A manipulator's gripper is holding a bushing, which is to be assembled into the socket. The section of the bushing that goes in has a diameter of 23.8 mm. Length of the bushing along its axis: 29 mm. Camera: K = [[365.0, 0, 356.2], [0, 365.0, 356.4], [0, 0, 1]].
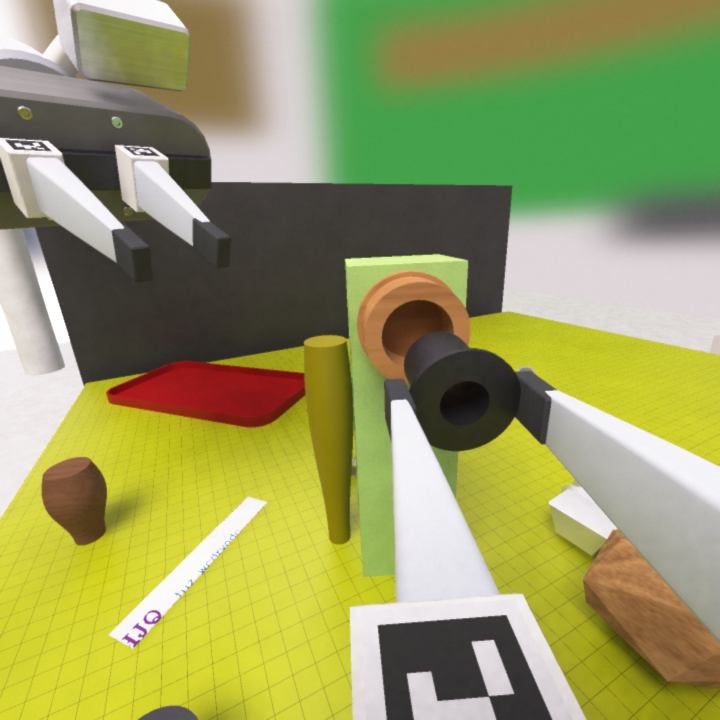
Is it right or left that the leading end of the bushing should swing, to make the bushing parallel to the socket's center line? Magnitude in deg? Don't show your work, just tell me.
Right, 1°
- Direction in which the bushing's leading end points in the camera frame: [-0.06, -0.38, 0.92]

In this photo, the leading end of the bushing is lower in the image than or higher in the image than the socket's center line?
Lower

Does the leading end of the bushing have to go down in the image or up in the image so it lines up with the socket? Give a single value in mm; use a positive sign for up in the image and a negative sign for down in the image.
7.0
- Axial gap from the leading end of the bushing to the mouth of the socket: 11.2 mm
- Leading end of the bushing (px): (436, 363)
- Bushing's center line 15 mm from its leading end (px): (449, 382)
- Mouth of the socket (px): (417, 335)

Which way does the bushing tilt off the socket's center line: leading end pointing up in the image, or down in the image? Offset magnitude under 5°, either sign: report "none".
none
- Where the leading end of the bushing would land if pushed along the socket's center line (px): (429, 353)
